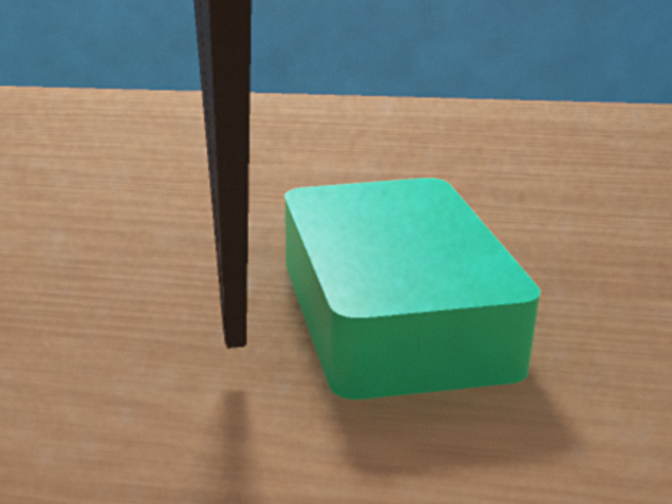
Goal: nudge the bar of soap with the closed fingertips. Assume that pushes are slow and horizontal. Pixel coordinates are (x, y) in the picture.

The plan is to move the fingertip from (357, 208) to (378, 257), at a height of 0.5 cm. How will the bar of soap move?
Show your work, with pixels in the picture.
In the picture, it goes mostly down.
The center of mass is at (395, 275). Projected to the push's height, it's at (394, 295).
The push's line passes through the center of mass.
Pushing down, through the center of mass, slides it with almost no turn.
Answer: It slides along with almost no turn.
